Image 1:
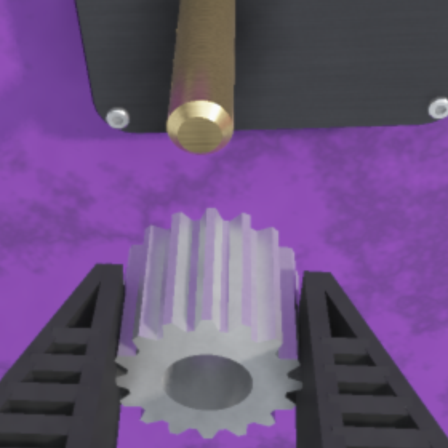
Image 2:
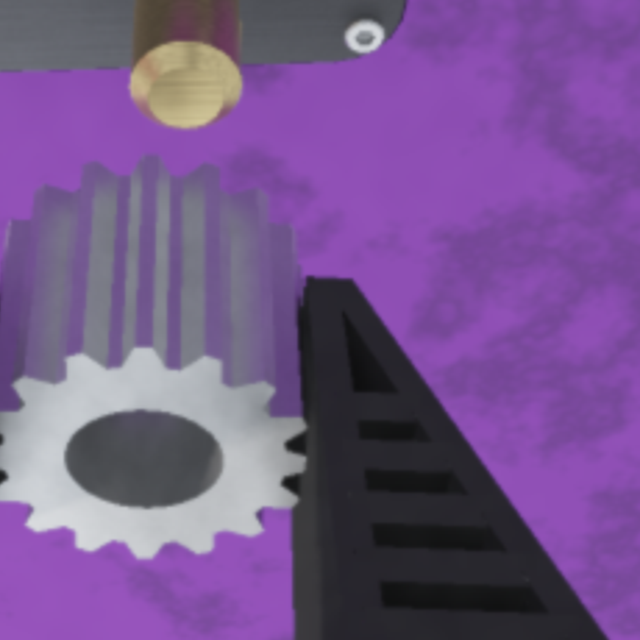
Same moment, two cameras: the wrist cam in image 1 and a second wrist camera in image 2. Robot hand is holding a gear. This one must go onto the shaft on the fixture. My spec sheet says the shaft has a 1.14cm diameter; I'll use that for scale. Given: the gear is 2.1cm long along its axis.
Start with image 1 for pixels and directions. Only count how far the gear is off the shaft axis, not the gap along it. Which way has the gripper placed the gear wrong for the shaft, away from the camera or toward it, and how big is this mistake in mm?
Away from the camera, 4.1 mm.
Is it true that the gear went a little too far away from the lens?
Yes
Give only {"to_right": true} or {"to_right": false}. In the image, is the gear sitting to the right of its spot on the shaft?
{"to_right": true}
